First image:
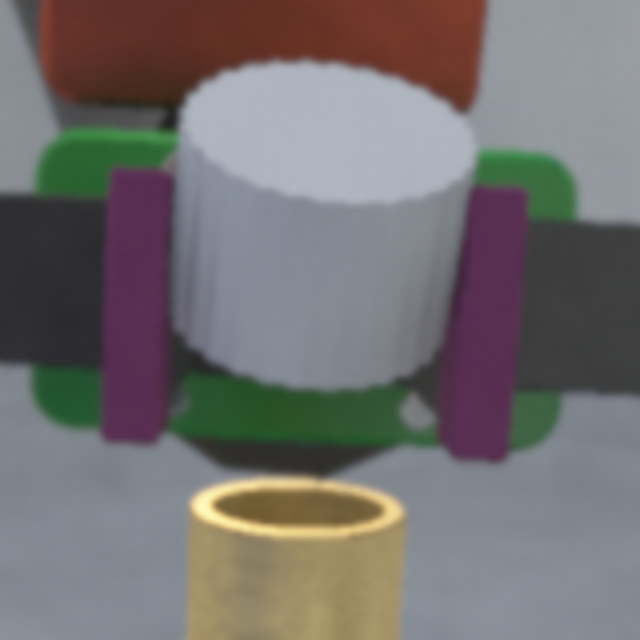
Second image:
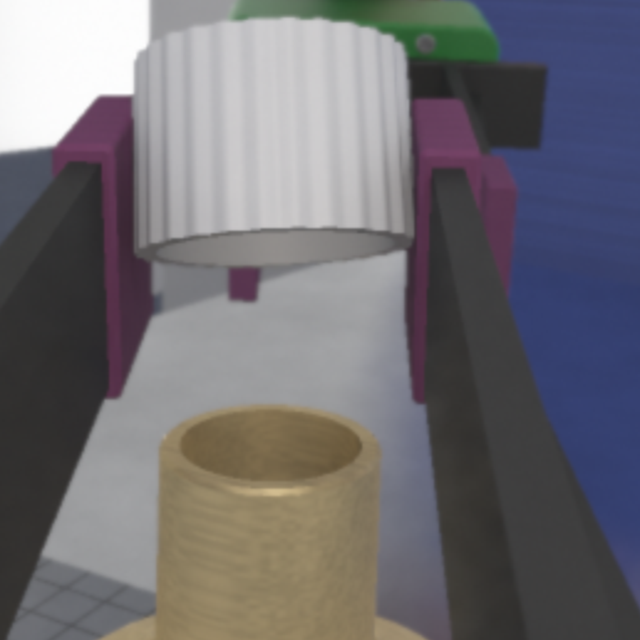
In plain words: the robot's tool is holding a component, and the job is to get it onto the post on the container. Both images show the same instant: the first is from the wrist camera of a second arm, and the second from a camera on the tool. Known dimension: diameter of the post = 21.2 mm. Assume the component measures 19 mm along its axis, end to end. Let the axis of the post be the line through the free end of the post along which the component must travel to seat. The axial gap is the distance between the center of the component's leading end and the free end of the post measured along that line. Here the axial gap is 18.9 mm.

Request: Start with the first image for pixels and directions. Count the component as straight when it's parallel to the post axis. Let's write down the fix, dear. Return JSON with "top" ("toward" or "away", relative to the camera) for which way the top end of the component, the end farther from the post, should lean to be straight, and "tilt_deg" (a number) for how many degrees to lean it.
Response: {"top": "away", "tilt_deg": 21}
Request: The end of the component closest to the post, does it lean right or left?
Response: It leans left.
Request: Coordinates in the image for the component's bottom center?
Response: (305, 312)
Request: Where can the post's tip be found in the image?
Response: (297, 507)
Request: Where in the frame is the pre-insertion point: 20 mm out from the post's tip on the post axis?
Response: (305, 300)
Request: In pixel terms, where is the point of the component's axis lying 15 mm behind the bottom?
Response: (325, 166)
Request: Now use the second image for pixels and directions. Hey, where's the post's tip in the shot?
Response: (271, 442)
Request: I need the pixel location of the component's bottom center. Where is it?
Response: (277, 249)
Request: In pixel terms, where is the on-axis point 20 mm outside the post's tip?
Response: (277, 237)
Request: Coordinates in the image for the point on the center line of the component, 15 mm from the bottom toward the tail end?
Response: (271, 95)
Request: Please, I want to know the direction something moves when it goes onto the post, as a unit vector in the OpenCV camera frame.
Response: [-0.04, 0.99, 0.10]
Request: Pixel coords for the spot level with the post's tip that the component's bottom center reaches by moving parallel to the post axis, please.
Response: (271, 442)
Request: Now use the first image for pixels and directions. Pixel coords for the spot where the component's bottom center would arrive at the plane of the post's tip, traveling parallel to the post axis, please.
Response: (297, 507)
